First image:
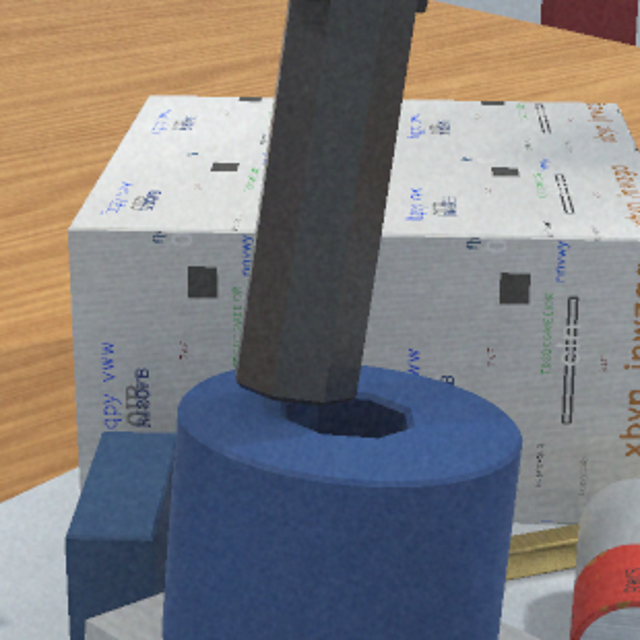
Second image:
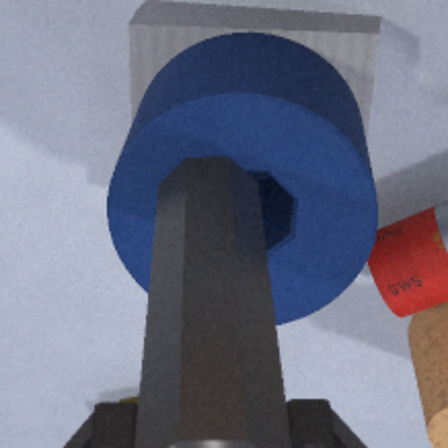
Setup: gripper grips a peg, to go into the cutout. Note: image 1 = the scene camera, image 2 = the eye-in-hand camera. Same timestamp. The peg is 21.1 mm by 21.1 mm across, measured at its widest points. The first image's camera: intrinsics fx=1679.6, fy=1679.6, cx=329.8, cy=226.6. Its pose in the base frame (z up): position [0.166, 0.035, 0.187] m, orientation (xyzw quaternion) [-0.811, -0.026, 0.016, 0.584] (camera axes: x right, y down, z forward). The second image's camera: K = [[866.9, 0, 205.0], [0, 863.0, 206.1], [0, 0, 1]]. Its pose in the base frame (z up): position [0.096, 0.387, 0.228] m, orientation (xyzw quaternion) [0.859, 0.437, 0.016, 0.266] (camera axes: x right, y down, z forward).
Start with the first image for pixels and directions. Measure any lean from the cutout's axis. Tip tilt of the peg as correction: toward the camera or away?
As correction, the tip should be tilted 4° away from the camera.
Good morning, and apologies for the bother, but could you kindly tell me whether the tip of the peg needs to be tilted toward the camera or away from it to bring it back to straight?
Away
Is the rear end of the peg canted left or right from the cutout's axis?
Right
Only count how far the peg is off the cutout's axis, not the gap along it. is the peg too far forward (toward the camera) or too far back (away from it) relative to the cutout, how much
too far forward, 1.6 mm
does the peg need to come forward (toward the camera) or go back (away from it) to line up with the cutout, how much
back, 1.6 mm
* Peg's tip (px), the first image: (294, 388)
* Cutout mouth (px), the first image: (347, 412)
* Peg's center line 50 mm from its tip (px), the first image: (336, 107)
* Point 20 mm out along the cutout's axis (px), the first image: (357, 304)
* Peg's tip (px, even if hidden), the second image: (208, 198)
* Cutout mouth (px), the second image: (243, 215)
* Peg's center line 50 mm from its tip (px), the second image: (210, 340)
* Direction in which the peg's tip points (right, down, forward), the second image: [-0.01, -0.48, 0.88]
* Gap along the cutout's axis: 4.1 mm
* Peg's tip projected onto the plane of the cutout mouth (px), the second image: (209, 189)
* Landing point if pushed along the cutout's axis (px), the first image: (292, 410)
